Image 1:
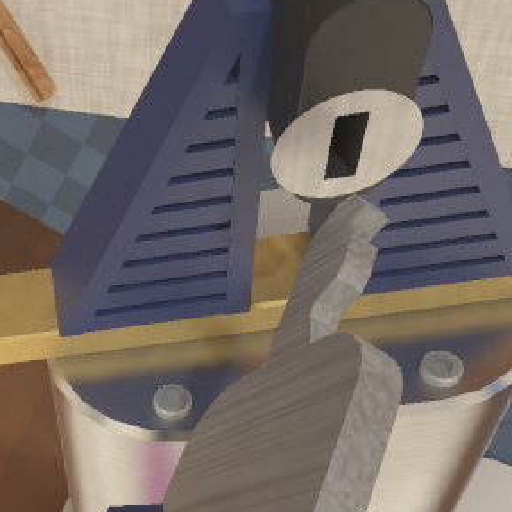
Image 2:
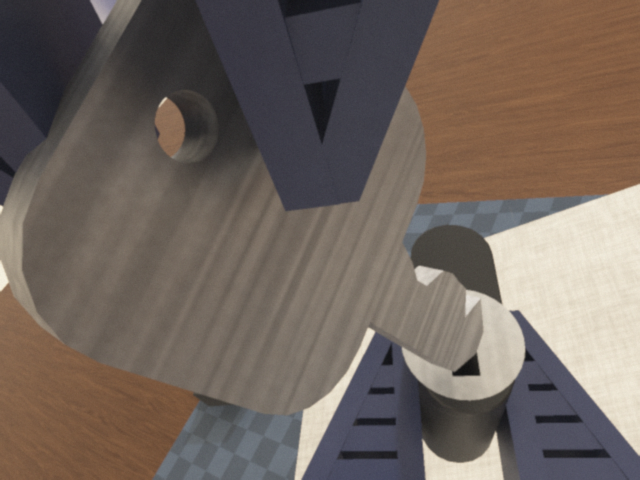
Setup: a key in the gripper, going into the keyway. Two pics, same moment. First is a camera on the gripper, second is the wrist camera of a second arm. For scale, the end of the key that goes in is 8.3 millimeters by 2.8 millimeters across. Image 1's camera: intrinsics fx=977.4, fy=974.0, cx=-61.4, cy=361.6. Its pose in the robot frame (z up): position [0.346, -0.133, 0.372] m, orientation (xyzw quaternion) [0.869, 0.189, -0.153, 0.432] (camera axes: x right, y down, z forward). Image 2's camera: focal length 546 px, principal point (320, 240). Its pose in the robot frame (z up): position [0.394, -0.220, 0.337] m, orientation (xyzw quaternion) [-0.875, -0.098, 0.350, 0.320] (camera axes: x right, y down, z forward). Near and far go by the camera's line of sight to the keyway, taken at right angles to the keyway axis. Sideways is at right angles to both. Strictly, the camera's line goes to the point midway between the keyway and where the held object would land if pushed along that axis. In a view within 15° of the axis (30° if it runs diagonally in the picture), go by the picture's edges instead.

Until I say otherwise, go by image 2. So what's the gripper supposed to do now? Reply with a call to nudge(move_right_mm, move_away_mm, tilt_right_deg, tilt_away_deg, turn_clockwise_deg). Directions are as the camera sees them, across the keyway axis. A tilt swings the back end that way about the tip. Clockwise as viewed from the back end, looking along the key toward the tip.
nudge(-0.7, 2.3, 27, 12, -30)
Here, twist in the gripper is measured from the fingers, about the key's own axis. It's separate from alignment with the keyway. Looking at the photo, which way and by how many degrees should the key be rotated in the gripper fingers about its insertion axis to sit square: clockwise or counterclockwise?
counterclockwise, 28.7°
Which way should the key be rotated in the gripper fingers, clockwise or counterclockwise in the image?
Counterclockwise
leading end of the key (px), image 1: (358, 206)
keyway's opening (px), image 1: (345, 146)
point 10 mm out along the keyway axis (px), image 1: (374, 222)
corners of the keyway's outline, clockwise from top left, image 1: (335, 116), (370, 110), (355, 174), (323, 179)
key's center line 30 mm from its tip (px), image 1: (261, 471)
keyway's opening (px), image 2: (461, 341)
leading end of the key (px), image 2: (468, 338)
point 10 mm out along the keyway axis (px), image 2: (468, 300)
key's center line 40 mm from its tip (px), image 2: (180, 134)
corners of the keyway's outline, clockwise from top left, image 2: (444, 309), (470, 308), (480, 375), (452, 376)
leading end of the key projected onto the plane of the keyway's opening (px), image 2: (464, 360)
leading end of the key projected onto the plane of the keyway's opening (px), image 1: (342, 163)
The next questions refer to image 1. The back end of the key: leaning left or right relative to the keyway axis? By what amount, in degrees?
left, 28.6°
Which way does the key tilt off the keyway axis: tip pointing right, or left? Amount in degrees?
right, 28.6°
